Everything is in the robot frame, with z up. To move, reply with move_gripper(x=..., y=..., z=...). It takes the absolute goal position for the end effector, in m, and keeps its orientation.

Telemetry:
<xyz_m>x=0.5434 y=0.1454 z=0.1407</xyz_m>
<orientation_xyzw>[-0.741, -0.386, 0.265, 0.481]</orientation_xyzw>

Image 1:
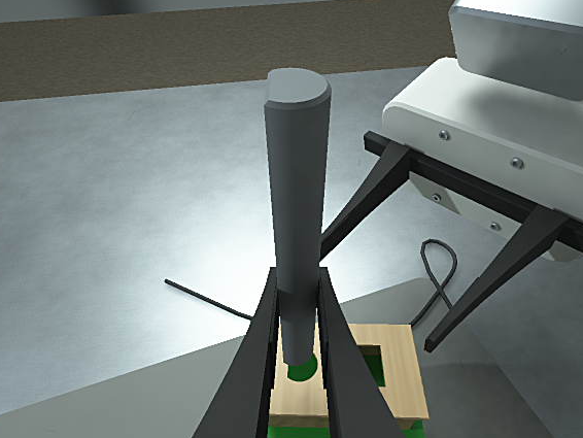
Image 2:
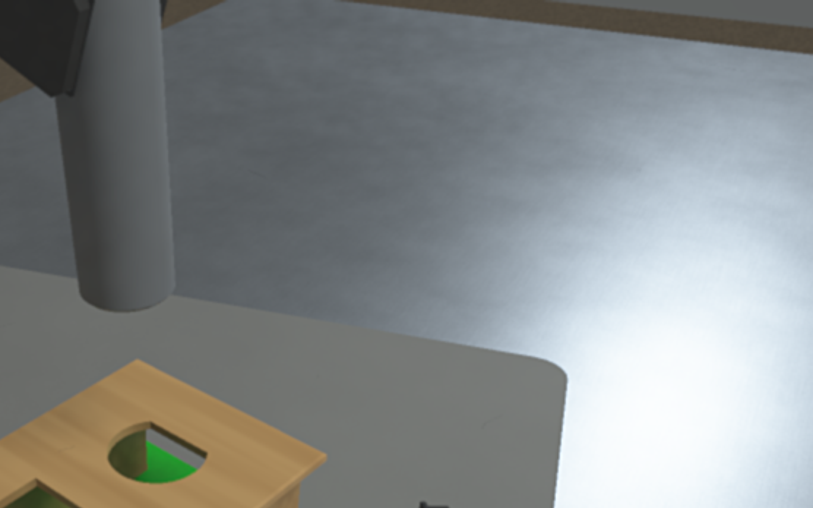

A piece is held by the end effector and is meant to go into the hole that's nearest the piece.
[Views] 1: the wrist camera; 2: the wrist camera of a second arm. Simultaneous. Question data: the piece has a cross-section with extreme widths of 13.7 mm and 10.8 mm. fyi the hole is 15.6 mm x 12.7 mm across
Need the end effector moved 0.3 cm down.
move_gripper(x=0.5434, y=0.1454, z=0.1377)
